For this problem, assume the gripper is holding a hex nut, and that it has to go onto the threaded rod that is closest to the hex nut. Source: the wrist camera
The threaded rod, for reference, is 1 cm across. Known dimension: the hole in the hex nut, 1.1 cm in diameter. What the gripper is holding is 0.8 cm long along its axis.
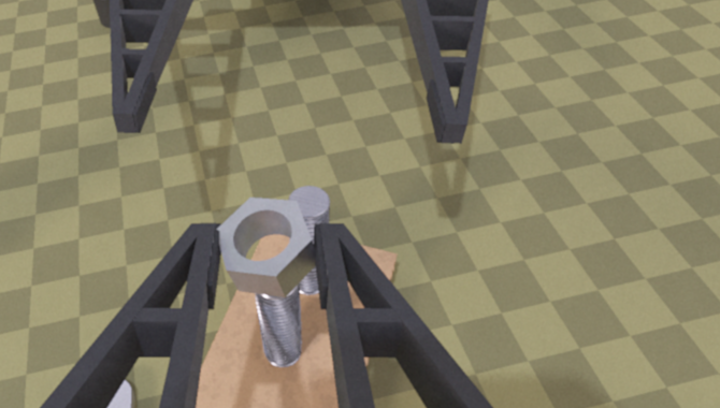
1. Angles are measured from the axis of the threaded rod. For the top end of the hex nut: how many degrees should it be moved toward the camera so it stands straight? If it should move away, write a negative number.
-2°
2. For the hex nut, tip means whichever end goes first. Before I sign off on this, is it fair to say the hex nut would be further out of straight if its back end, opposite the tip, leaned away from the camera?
No
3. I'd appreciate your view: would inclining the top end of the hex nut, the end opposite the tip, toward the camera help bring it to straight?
No
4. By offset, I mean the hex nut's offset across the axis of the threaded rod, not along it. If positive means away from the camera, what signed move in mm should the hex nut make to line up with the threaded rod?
+1 mm
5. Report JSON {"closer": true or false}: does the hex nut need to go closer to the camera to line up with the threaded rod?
{"closer": false}
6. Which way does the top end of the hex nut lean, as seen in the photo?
Left
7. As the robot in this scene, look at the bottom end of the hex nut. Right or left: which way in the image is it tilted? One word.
right
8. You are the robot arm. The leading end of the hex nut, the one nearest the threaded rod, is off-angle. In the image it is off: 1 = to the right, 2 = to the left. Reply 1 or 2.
1
